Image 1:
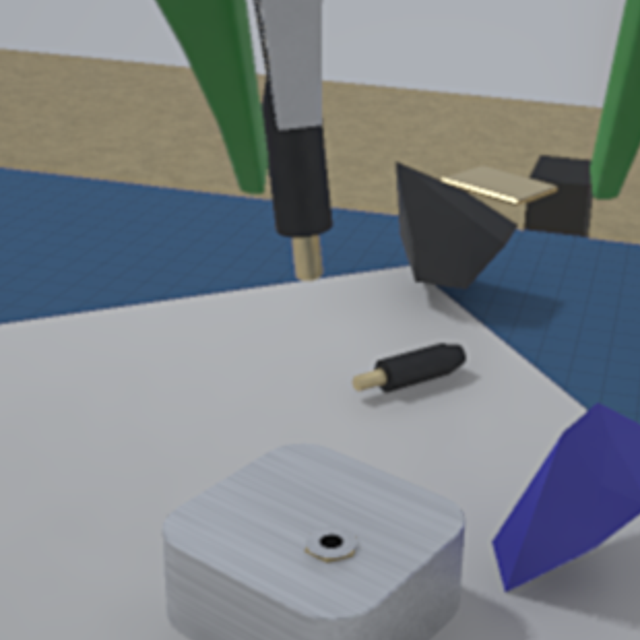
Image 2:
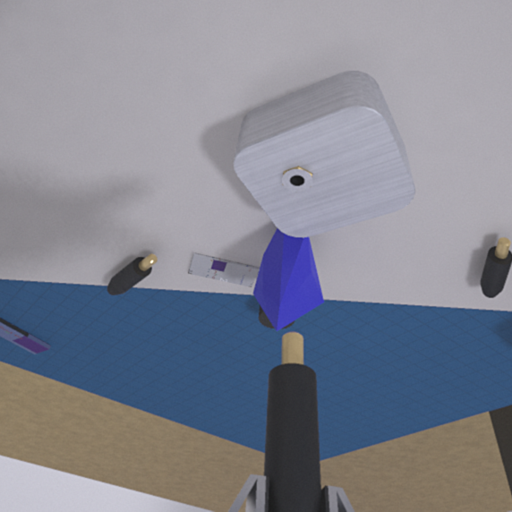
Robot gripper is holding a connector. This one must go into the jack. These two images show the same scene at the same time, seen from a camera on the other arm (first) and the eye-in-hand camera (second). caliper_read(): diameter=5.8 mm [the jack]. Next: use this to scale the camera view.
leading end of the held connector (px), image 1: (310, 278)
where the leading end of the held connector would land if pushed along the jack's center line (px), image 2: (298, 169)
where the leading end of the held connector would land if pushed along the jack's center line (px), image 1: (308, 546)
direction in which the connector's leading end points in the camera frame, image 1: [0.06, 0.92, 0.39]

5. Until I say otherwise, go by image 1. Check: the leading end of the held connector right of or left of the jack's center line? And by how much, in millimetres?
5.1 mm left

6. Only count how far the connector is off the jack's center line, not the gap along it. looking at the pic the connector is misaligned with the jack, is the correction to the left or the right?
to the right
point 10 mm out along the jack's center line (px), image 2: (296, 199)
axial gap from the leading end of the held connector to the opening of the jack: 65.2 mm
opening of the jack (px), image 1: (331, 541)
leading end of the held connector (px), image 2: (292, 336)

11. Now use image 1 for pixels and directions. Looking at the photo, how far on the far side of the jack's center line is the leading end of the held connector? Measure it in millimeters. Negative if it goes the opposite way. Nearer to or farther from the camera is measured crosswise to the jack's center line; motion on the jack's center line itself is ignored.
-1.7

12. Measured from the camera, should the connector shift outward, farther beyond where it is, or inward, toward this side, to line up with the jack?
Outward
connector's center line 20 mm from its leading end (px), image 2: (292, 415)

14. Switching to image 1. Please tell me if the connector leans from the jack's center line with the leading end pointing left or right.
right

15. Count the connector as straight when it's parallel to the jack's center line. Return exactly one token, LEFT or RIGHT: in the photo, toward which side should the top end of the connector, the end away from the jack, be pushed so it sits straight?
RIGHT

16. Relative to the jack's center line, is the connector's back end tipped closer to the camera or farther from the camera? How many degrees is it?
1 degree closer
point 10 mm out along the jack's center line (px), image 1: (332, 504)
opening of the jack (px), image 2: (297, 180)
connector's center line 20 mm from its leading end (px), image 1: (299, 184)
